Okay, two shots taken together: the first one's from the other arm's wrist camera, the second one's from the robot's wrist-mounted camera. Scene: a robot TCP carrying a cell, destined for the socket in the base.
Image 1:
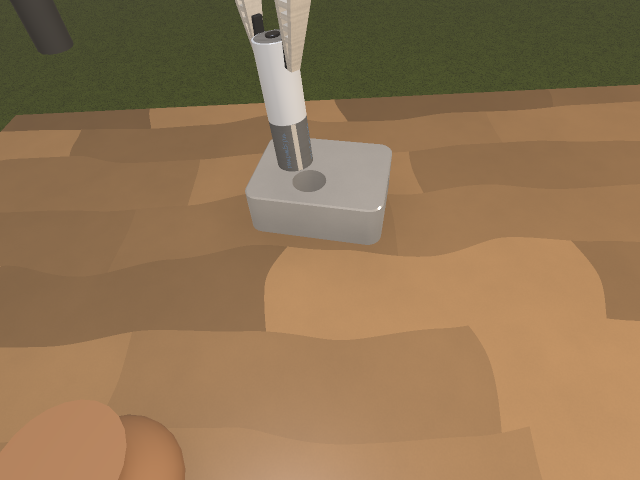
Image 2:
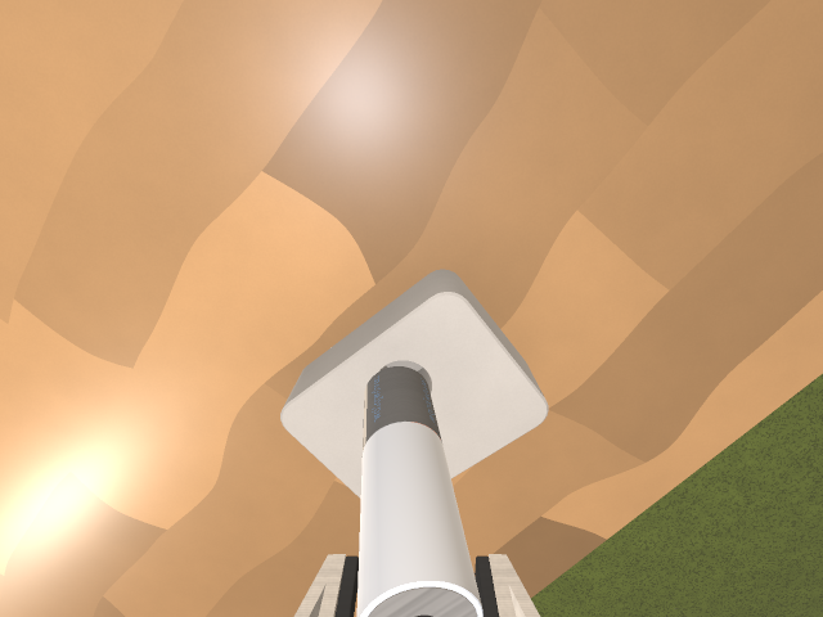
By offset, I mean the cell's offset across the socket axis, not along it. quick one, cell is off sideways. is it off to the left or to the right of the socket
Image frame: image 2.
to the left
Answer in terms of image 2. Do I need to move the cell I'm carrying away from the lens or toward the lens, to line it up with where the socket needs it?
I need to move it away from the lens.
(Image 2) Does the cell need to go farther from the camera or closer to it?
Farther from the camera, by 9.5 mm.
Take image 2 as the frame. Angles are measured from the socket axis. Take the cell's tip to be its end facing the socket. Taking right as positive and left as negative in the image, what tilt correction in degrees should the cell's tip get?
6°
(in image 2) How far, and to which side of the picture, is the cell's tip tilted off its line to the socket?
6° to the left
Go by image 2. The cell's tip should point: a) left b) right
b
